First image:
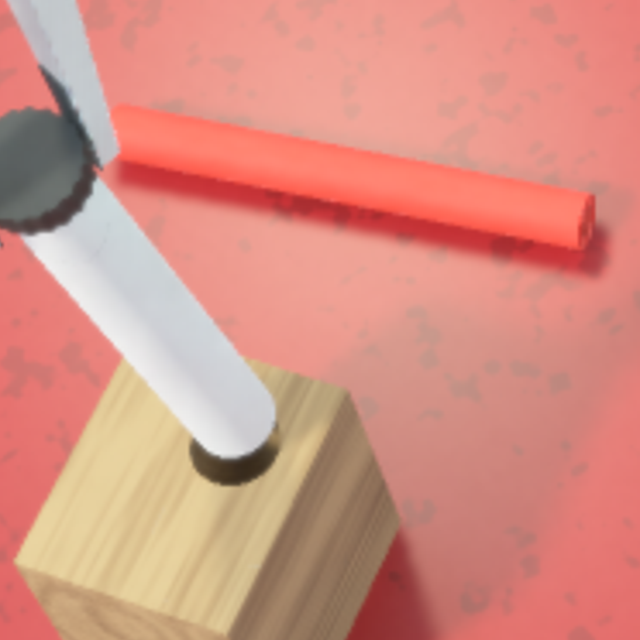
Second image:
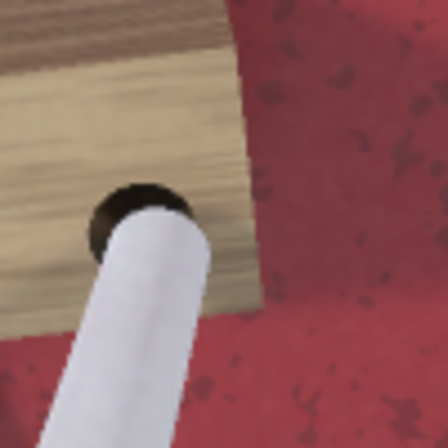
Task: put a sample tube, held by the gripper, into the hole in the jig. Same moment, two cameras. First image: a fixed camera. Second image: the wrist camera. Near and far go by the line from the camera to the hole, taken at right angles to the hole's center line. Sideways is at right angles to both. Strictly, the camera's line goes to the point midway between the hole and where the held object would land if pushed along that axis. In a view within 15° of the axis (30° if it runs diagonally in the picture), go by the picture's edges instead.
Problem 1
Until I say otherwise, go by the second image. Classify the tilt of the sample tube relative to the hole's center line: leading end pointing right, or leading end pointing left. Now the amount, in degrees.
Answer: Right, 8 deg
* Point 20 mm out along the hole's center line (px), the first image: [211, 394]
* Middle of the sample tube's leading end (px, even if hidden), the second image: [159, 252]
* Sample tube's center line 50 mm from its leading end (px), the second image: [112, 419]
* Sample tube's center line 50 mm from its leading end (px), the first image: [153, 319]
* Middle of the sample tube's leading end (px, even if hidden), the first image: [235, 419]
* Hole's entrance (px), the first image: [235, 444]
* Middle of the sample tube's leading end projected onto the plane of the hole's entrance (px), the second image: [158, 235]
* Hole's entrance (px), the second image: [143, 234]
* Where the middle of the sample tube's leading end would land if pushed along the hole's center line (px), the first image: [243, 434]
